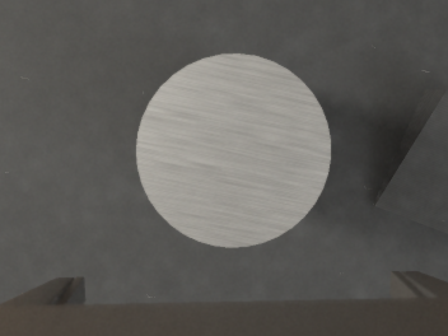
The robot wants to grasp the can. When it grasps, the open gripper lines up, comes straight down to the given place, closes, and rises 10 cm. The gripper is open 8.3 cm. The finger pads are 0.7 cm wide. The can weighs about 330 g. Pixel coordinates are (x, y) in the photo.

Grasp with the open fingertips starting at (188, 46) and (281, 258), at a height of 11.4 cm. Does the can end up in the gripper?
Yes
